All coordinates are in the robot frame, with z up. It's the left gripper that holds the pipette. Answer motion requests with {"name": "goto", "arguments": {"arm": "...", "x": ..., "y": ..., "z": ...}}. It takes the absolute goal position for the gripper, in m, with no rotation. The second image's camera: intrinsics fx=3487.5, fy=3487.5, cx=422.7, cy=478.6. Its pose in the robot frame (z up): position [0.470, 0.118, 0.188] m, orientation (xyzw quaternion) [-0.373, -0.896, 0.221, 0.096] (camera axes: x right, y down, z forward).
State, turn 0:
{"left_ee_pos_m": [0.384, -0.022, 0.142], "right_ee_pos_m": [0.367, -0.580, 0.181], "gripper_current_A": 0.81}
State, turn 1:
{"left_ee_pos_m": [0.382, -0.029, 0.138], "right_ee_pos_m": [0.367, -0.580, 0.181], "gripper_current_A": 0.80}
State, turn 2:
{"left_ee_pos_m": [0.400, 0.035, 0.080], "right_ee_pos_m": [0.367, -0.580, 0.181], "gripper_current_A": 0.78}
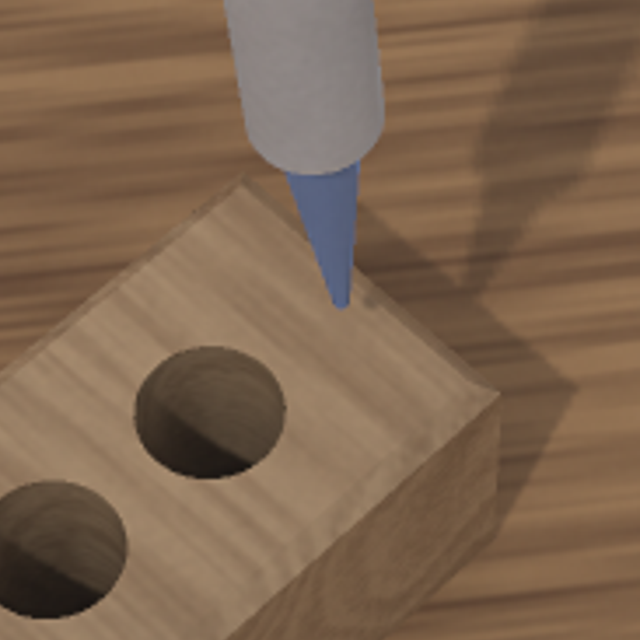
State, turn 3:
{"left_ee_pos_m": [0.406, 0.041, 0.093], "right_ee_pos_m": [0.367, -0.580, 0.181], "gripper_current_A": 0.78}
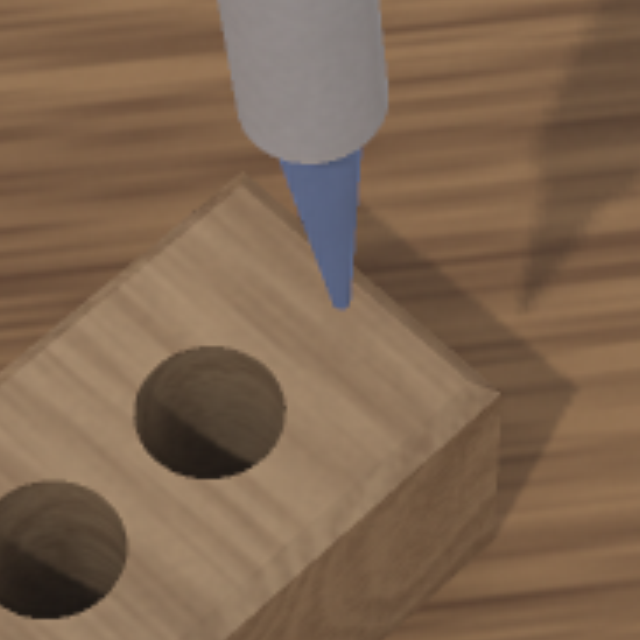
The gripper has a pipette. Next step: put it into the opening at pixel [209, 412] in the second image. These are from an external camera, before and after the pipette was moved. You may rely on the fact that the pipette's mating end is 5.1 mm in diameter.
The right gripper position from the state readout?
[0.367, -0.580, 0.181]

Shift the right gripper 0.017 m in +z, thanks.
{"name": "goto", "arguments": {"arm": "right", "x": 0.367, "y": -0.580, "z": 0.198}}

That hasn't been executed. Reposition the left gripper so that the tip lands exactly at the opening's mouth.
{"name": "goto", "arguments": {"arm": "left", "x": 0.409, "y": 0.033, "z": 0.074}}
